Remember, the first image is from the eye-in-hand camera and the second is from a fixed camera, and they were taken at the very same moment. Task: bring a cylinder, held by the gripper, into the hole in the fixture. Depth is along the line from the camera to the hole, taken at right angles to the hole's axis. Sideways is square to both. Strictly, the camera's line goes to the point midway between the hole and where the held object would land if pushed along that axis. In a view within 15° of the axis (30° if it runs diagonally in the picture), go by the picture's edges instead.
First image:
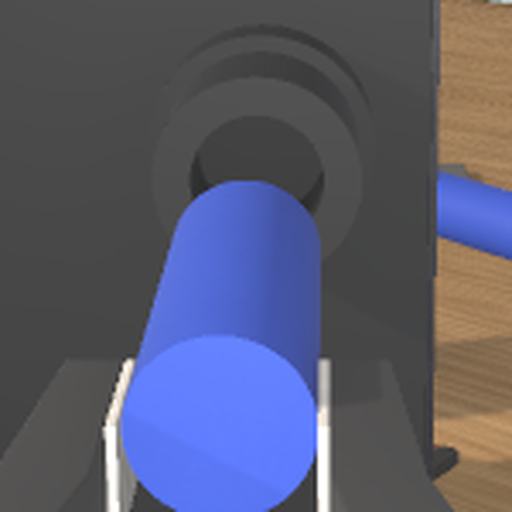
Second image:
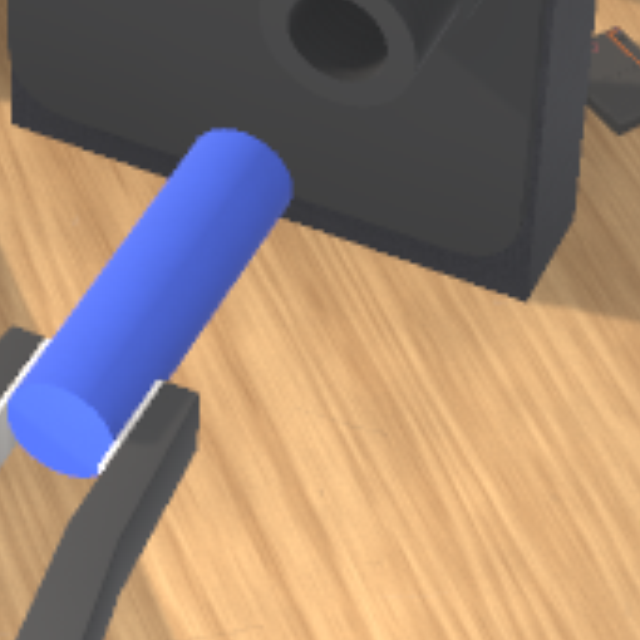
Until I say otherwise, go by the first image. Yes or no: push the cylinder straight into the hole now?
Yes. It's lined up and straight, so push it straight in.
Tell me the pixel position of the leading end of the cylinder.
(246, 253)
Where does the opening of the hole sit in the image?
(256, 181)
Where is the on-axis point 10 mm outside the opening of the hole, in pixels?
(253, 202)
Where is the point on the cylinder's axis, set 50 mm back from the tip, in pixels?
(221, 421)
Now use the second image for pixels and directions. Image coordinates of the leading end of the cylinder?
(241, 173)
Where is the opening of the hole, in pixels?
(337, 37)
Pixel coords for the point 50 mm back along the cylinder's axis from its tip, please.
(67, 421)
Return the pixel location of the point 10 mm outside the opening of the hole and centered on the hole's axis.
(307, 79)
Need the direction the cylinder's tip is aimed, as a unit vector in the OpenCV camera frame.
[0.37, -0.49, 0.79]
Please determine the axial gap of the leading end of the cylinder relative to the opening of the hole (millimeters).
31 mm
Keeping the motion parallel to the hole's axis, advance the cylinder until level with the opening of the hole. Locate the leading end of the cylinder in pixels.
(337, 37)
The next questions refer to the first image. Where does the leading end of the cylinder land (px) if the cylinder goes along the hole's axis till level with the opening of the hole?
(257, 181)
